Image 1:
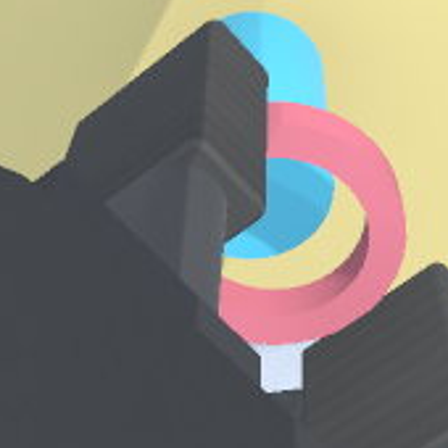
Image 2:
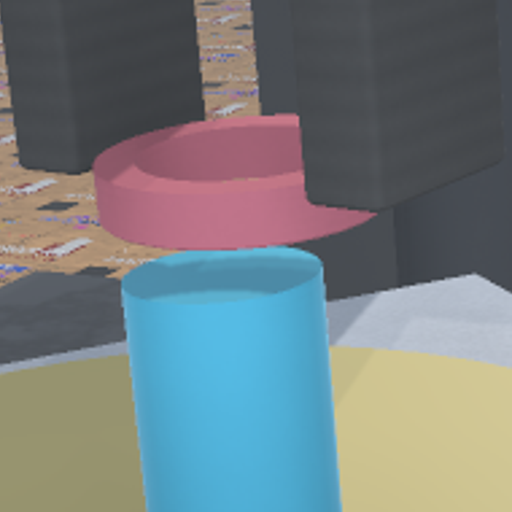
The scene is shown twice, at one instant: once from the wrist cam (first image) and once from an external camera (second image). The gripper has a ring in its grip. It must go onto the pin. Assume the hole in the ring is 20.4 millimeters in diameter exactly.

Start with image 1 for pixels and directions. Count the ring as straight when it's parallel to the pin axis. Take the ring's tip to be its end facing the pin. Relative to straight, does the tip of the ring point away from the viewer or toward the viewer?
toward

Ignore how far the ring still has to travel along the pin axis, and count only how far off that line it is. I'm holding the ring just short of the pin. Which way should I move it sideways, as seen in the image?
Left.

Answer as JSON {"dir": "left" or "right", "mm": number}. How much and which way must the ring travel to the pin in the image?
{"dir": "left", "mm": 3}
